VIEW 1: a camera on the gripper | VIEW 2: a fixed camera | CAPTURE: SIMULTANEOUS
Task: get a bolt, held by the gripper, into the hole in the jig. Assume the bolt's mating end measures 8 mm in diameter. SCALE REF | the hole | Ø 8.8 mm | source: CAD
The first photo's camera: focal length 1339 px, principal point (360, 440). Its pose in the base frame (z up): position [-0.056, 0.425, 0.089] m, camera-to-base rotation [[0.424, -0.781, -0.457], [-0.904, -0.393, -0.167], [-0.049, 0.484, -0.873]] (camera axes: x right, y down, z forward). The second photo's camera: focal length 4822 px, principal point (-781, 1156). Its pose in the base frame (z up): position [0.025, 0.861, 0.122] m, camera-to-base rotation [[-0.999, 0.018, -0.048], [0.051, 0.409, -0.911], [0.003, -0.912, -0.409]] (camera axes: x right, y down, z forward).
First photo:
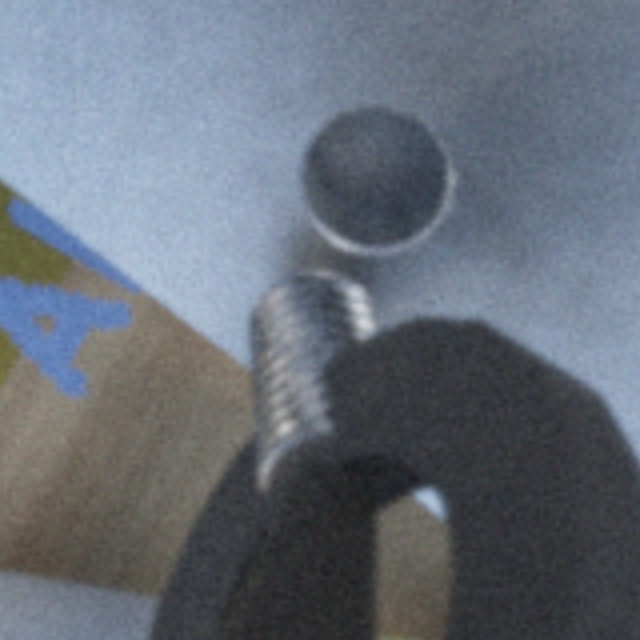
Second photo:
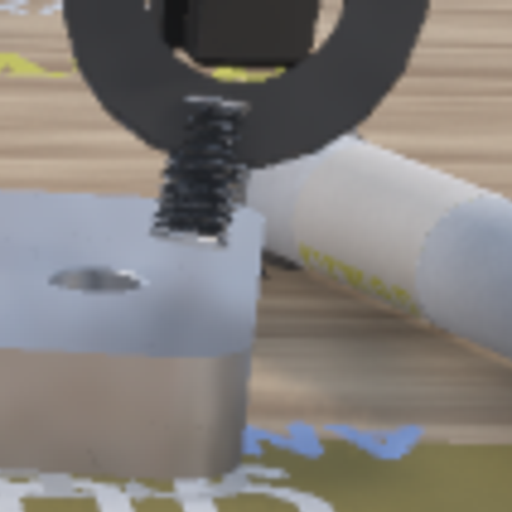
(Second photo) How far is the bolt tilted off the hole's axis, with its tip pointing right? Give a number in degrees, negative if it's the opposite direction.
-8

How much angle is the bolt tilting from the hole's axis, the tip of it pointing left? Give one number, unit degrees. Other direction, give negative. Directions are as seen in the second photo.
8

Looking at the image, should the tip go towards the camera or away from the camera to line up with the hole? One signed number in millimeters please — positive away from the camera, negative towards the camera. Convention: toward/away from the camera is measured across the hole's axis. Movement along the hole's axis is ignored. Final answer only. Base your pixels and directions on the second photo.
-1.8

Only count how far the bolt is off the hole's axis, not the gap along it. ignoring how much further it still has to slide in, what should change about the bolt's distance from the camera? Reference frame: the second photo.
make it closer

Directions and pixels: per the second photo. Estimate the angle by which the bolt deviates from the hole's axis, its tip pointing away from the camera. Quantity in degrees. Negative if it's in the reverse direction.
-19

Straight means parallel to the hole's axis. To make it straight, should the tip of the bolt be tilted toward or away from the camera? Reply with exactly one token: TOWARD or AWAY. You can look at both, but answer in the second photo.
AWAY
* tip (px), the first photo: (310, 318)
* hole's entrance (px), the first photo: (375, 181)
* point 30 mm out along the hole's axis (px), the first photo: (346, 414)
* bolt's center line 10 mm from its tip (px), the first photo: (326, 437)
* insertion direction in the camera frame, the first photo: [0.05, -0.48, 0.87]
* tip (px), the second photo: (187, 242)
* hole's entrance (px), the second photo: (96, 279)
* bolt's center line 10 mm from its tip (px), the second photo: (211, 136)
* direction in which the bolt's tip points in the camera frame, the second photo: [-0.20, 0.97, 0.13]
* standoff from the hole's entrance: 3.5 mm
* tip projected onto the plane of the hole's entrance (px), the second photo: (184, 279)
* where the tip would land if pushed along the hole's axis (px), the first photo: (315, 295)

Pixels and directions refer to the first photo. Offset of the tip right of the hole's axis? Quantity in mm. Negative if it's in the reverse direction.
-2.5

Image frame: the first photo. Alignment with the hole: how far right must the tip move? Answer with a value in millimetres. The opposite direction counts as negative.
2.5
